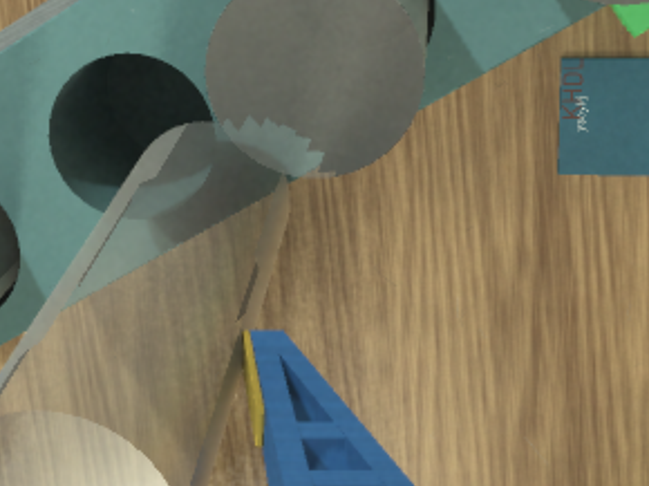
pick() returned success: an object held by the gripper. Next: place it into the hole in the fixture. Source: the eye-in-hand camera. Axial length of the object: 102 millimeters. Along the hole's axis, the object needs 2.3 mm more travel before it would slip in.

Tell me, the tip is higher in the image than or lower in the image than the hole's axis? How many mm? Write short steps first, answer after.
Tip at (210, 196), hole at (130, 137)
Gap along the axis ≈ 2.3 mm
Pushed straight in, it lands at (212, 192)
Its miss has a component of 49.9 px toward the bottom of the picture
Scale that way ≈ 5.34 px/mm
Offset = 49.9 / 5.34 = 9.3 mm
=> 9.3 mm lower
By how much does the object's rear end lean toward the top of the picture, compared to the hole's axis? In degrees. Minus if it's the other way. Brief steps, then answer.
Tip at (210, 196)
50 mm back along its center line: (154, 317)
If it were straight, that would be at (154, 292)
The difference has a component of 25.4 px toward the bottom of the picture
At about 6.55 px/mm, that's 25.4 / 6.55 = 3.9 mm
Its rear end leans asin(3.9 / 50) = 4° that way, so its tip points toward the top of the picture
=> -4
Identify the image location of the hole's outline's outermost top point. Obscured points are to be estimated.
(131, 53)
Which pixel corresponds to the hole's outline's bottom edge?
(130, 219)
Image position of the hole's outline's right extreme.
(215, 142)
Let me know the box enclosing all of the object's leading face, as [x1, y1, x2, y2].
[140, 127, 282, 261]
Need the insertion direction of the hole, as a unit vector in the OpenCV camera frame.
[0.23, -0.24, 0.95]
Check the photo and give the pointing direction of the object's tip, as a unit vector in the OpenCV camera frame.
[0.23, -0.31, 0.92]
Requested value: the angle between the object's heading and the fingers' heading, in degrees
13
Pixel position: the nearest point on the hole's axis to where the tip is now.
(128, 140)
